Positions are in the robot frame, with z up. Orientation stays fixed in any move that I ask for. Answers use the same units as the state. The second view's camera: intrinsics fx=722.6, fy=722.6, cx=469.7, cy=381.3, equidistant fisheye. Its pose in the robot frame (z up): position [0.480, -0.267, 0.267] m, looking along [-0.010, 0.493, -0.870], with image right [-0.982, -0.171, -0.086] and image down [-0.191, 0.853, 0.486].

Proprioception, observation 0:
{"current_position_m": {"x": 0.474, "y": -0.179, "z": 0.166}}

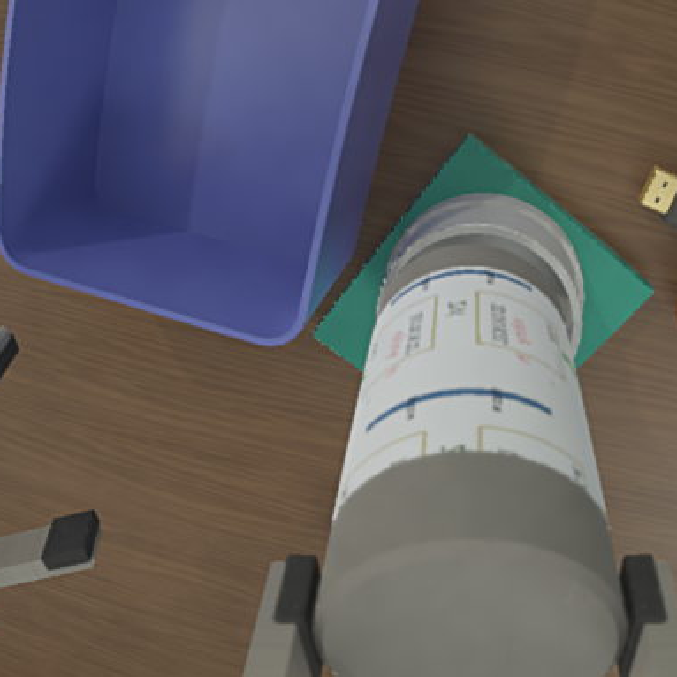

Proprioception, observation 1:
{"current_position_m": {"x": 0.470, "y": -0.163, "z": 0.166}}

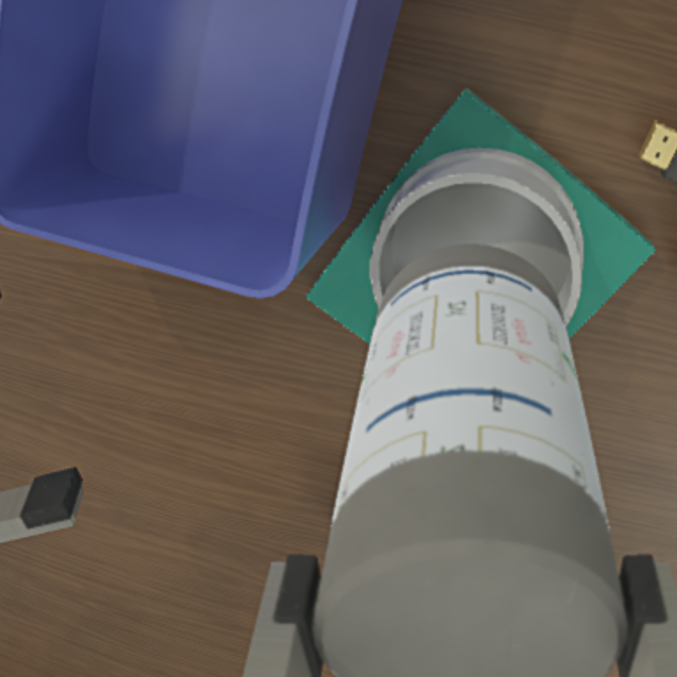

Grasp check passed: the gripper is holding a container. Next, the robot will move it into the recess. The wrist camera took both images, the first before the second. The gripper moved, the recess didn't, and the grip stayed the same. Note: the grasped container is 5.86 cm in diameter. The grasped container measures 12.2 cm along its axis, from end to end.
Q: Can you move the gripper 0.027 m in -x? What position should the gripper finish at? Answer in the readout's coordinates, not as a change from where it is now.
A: {"x": 0.443, "y": -0.163, "z": 0.166}

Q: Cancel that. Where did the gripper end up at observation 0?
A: {"x": 0.474, "y": -0.179, "z": 0.166}
